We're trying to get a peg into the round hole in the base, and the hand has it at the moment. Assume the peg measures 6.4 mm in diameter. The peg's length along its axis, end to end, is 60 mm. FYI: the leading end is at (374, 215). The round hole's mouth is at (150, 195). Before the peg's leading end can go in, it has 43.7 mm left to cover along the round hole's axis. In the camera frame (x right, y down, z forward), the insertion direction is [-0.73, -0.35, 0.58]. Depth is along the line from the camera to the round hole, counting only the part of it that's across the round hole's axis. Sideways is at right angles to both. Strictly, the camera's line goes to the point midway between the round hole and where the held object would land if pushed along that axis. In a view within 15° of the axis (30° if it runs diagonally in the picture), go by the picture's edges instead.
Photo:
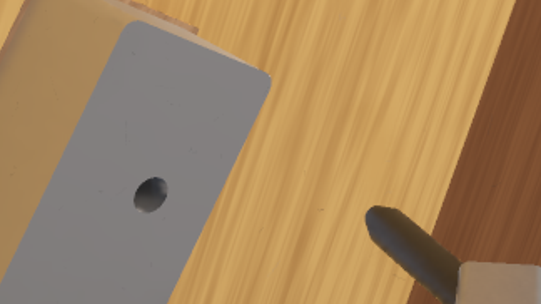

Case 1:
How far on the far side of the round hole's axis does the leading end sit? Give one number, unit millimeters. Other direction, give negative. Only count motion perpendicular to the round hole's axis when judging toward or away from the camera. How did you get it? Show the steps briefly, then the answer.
Leading end at (374, 215), round hole at (150, 195)
Gap along the axis ≈ 43.7 mm
Pushed straight in, it lands at (209, 118)
Its miss has a component of 4.9 px to the far side
Scale that way ≈ 4.26 px/mm
Offset = 4.9 / 4.26 = 1.2 mm
Answer: 1.2
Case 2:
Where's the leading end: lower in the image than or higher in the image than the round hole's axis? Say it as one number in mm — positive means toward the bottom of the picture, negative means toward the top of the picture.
-16.9
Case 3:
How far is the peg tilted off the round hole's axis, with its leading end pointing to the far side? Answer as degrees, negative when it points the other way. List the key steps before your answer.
If it were straight, the peg would be seen about 51° from end-on
It's seen about 43° from end-on
Its tail end leans 51 - 43 = 8° to the near side, so its leading end points to the far side
Answer: 8
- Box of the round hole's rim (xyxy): [133, 177, 167, 213]
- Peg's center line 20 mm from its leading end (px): (444, 276)
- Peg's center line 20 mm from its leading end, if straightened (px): (464, 269)
